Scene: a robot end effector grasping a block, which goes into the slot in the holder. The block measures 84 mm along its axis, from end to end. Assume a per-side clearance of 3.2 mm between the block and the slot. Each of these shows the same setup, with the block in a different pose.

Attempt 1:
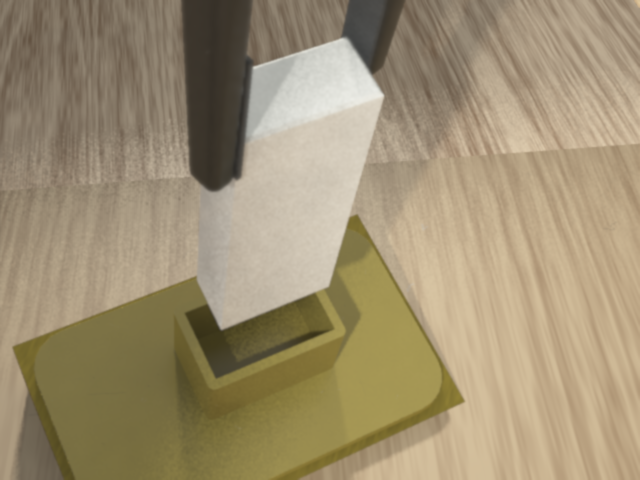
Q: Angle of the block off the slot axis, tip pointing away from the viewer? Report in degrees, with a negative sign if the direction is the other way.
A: 0.0
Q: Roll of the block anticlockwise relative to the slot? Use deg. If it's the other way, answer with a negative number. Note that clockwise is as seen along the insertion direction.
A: 0.0
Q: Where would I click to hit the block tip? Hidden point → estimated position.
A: (263, 284)

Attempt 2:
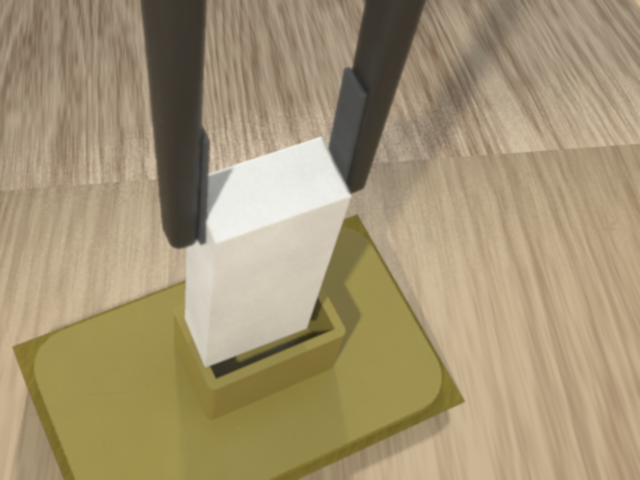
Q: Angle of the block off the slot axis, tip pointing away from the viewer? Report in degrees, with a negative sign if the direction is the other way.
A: 4.1
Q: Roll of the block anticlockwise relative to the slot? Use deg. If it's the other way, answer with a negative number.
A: -2.1
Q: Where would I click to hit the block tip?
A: (245, 324)

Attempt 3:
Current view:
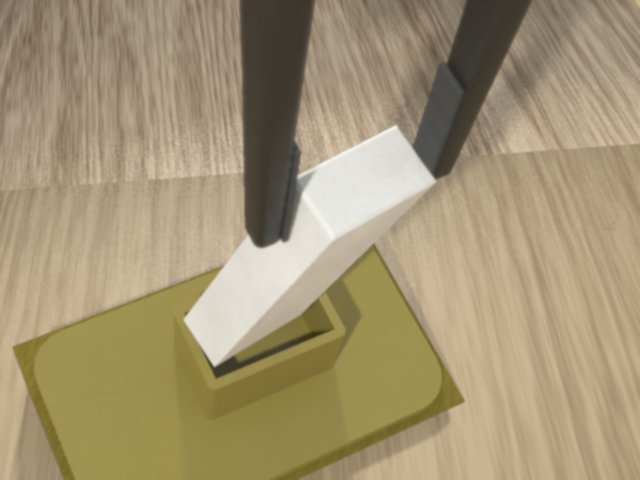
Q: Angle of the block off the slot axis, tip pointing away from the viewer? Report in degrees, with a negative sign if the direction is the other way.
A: 1.1
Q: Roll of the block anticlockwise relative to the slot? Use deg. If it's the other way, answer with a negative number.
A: 11.2
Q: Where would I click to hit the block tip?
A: (242, 318)
